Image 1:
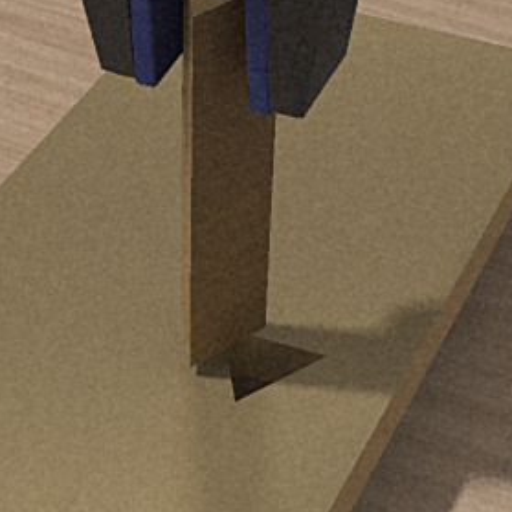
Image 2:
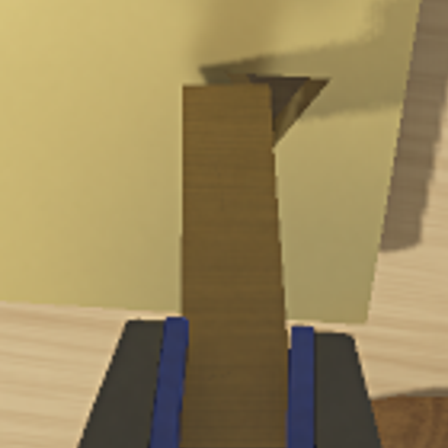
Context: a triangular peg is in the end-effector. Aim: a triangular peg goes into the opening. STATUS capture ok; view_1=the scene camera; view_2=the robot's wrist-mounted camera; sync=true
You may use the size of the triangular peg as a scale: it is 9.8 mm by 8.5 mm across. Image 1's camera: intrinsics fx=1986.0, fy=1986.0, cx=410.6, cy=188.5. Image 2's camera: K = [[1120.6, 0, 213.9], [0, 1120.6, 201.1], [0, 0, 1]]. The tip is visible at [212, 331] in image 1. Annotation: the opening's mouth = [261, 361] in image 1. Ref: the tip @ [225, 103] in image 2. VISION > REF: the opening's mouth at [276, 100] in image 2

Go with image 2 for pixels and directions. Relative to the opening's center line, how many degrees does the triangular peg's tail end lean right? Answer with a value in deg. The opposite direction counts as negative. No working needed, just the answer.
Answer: 5

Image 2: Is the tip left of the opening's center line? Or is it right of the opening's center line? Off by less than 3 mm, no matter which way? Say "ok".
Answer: left

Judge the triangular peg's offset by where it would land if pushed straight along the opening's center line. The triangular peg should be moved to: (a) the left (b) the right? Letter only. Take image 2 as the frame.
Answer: b

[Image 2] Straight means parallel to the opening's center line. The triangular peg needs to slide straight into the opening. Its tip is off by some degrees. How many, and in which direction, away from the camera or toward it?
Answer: 7 degrees, toward the camera.

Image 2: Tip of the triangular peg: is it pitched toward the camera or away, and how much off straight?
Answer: Toward, 7°

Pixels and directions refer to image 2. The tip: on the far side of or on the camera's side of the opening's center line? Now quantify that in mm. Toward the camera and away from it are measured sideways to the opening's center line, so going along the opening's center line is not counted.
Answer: 0.5 mm to the camera's side
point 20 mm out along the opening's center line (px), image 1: [262, 207]
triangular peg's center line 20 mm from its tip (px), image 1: [215, 195]
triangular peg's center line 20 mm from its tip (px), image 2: [229, 233]
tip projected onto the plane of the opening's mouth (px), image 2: [226, 94]
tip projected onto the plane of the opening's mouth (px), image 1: [212, 344]
